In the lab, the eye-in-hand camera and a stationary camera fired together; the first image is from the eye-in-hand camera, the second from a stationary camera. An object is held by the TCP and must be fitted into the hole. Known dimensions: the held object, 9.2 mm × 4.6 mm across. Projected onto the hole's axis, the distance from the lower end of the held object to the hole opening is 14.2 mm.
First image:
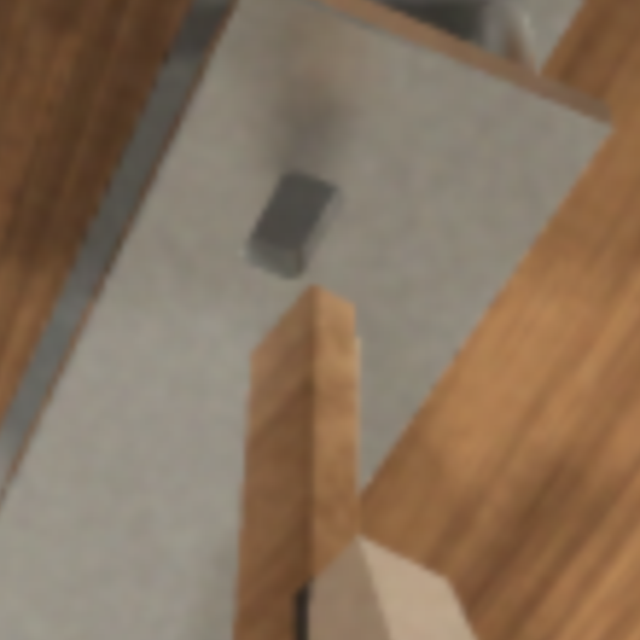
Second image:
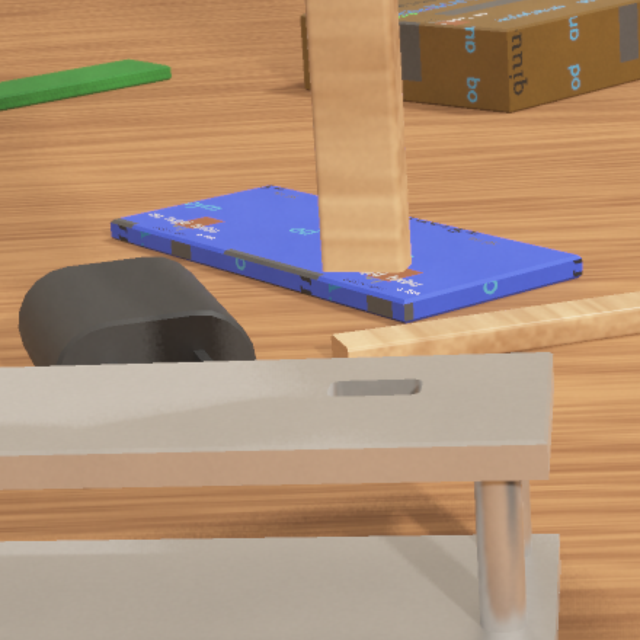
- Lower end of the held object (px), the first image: (302, 333)
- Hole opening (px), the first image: (292, 226)
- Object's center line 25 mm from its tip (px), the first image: (296, 560)
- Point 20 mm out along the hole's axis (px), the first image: (287, 376)
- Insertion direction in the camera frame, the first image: [0.06, -0.70, 0.71]
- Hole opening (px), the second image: (374, 387)
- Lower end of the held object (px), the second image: (366, 266)
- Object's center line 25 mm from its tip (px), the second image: (353, 38)
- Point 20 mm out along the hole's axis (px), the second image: (364, 212)
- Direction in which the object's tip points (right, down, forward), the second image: [0.08, 0.95, 0.29]
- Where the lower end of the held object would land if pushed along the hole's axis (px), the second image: (374, 391)
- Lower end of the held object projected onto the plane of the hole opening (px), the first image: (305, 231)
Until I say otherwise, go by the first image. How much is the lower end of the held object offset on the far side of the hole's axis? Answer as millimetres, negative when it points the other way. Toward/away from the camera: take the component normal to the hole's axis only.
0.4
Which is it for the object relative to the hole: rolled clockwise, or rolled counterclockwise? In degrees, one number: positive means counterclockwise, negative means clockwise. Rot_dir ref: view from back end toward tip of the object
-9
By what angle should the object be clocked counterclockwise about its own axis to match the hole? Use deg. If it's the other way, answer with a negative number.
9
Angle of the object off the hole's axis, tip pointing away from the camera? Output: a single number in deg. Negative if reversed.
0
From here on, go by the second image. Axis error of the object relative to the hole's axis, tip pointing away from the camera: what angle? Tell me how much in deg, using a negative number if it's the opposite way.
0
